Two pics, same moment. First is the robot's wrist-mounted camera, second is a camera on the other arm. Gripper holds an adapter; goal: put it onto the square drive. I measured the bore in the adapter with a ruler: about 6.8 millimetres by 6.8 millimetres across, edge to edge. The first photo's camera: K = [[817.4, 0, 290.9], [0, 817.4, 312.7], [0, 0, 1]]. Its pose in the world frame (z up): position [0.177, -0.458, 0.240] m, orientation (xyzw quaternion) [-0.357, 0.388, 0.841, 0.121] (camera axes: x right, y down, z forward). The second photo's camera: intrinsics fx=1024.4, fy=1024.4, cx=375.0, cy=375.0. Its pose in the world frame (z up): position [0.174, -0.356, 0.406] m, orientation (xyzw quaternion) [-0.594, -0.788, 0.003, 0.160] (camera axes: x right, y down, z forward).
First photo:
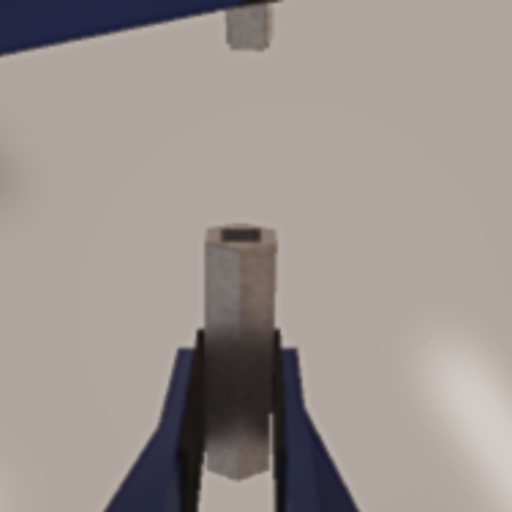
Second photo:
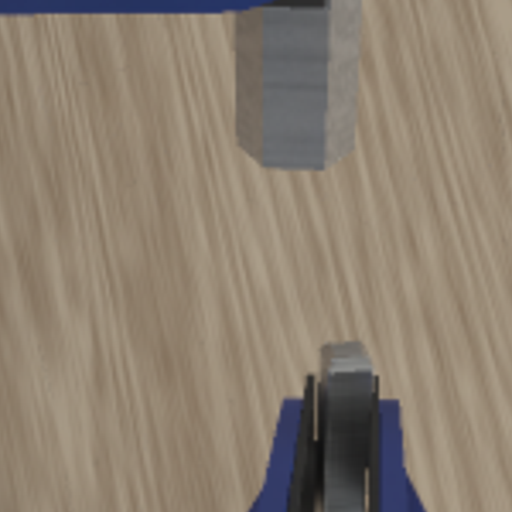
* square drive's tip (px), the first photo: (249, 49)
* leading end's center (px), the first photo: (241, 235)
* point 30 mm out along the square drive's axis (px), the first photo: (250, 231)
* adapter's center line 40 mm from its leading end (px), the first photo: (238, 441)
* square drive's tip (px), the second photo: (346, 349)
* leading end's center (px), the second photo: (295, 149)
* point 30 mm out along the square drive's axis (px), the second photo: (357, 132)
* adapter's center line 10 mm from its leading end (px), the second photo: (297, 63)
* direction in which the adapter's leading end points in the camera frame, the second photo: [-0.06, 0.81, 0.58]
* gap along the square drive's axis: 28 mm
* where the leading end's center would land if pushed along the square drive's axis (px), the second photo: (293, 354)
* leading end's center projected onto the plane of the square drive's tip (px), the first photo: (239, 55)
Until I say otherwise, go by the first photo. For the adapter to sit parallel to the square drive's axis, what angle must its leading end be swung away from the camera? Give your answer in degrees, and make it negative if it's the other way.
0
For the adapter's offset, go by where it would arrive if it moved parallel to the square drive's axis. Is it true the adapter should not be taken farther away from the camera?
No
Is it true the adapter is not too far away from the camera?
Yes
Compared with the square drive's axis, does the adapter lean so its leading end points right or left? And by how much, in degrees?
right, 1°
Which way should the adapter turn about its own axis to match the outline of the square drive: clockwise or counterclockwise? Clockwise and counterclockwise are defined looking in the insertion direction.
counterclockwise
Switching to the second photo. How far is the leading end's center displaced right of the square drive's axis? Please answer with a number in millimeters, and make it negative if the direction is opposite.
-7
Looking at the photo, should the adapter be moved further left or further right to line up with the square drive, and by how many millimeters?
Further right, 7 mm
